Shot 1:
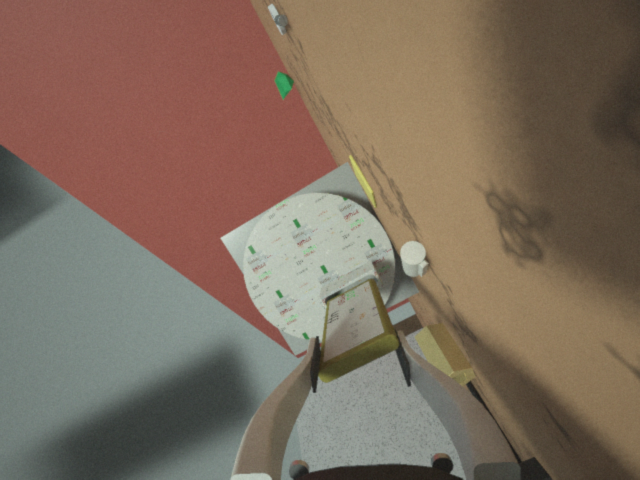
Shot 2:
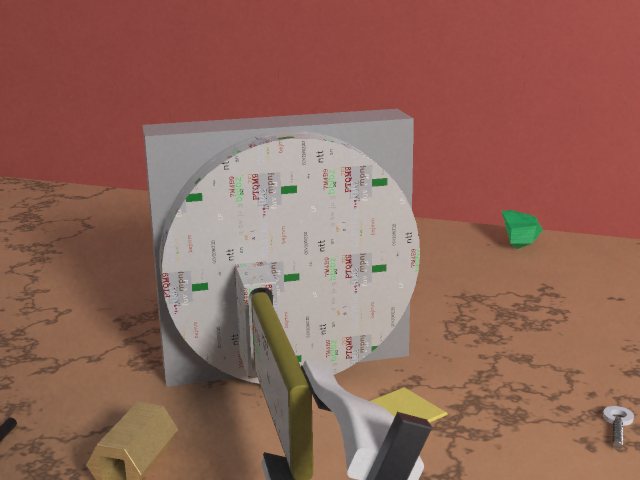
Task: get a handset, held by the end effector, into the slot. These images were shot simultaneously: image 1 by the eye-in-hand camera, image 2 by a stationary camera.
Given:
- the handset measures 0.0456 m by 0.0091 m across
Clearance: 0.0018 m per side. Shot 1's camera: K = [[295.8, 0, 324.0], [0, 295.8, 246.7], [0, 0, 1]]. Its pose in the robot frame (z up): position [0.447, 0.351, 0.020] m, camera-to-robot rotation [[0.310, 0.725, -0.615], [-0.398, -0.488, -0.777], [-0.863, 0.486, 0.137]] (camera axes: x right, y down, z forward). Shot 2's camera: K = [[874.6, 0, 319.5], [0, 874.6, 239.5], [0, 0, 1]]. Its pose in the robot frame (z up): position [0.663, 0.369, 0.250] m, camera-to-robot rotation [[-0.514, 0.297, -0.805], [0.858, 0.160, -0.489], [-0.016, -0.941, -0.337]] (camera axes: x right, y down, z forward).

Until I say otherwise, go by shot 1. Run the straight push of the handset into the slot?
Yes. It's lined up and straight, so push it straight in.
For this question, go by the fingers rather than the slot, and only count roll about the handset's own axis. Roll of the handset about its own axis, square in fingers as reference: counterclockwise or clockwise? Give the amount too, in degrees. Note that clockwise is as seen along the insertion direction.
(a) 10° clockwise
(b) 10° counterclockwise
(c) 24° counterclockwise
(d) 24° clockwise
c
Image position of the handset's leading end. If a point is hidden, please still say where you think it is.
(351, 294)
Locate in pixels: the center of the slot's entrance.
(351, 292)
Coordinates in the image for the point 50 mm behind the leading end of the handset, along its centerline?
(353, 318)
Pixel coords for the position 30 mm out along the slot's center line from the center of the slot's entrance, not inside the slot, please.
(352, 305)
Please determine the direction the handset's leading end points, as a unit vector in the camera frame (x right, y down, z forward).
[0.06, -0.18, 0.98]
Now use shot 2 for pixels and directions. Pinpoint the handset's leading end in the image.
(261, 332)
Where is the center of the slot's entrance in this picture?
(262, 331)
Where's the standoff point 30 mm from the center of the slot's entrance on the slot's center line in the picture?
(272, 357)
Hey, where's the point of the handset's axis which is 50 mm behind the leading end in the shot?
(279, 378)
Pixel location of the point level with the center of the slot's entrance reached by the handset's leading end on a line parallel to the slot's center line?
(260, 330)
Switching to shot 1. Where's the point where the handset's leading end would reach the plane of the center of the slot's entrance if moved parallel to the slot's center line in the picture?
(351, 293)
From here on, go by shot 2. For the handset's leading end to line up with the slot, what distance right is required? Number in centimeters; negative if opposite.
0.07
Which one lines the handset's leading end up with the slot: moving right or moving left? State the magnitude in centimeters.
Right, 0.07 cm
